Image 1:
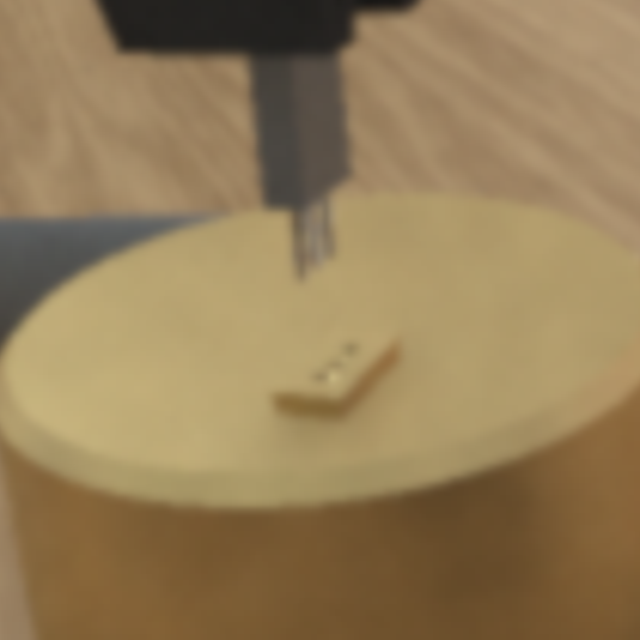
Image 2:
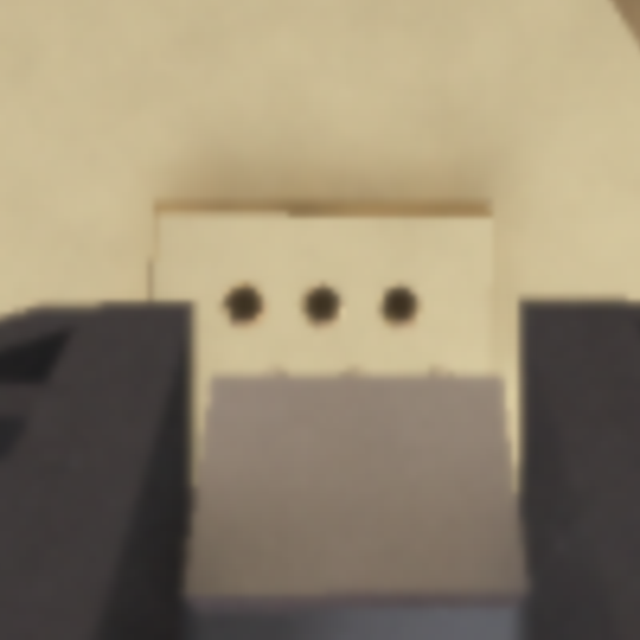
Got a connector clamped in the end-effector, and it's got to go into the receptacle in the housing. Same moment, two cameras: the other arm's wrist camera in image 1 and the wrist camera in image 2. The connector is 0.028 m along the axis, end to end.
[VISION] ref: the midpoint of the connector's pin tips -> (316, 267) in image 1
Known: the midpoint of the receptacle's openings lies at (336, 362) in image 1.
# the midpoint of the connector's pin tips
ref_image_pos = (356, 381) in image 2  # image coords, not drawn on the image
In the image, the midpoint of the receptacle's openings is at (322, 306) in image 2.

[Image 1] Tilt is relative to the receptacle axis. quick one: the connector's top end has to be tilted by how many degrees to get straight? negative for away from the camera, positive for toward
+3.5°

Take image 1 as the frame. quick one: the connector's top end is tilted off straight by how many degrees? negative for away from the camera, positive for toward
-3.5°

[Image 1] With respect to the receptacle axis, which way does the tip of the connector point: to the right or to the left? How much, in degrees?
1.4° left

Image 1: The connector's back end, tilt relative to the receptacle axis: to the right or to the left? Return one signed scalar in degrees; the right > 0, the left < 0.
1.4

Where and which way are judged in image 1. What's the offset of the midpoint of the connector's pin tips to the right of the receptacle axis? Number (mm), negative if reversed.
-0.6

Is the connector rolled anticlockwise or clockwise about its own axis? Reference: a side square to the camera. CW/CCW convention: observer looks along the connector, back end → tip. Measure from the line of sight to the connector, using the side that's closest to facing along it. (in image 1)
clockwise

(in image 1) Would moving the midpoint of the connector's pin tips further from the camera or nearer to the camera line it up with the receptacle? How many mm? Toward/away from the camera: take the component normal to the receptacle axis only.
0.3 mm further
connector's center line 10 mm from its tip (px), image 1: (303, 142)
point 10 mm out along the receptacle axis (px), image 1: (321, 245)
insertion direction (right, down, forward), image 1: [0.10, 0.95, 0.28]
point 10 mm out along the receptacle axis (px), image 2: (342, 383)
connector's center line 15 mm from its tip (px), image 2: (356, 520)
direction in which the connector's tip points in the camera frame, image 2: [-0.04, 0.01, 1.00]
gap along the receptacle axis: 8.4 mm
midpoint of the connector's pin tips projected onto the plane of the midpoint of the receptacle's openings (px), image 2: (339, 317)
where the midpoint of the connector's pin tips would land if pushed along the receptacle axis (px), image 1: (329, 365)
